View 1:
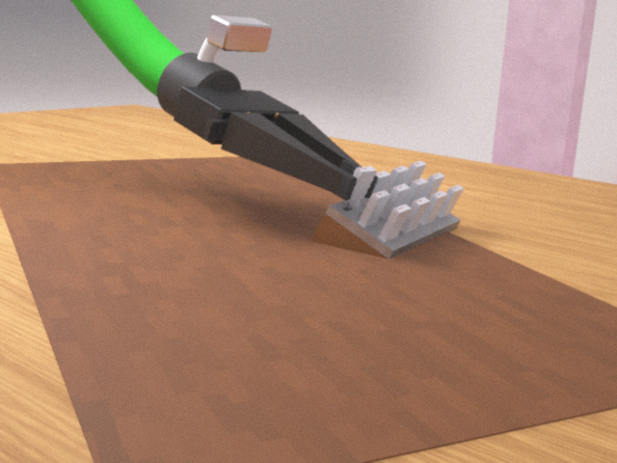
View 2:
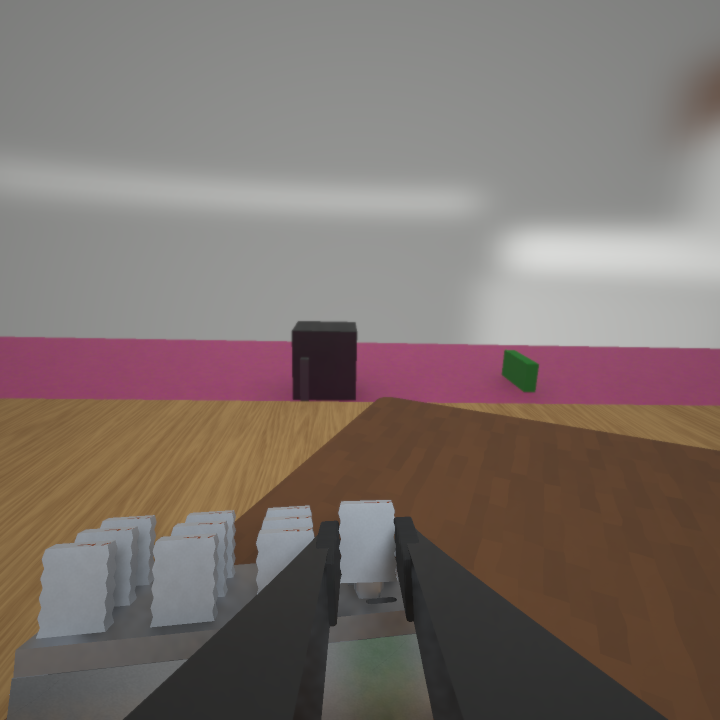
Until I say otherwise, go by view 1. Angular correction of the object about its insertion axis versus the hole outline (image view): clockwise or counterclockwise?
counterclockwise

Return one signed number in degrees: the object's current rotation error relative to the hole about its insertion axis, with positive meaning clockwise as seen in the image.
8

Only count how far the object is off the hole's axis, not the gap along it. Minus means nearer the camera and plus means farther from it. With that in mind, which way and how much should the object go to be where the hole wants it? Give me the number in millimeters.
-4.9 mm

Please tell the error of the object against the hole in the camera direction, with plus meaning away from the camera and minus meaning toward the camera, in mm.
+4.9 mm
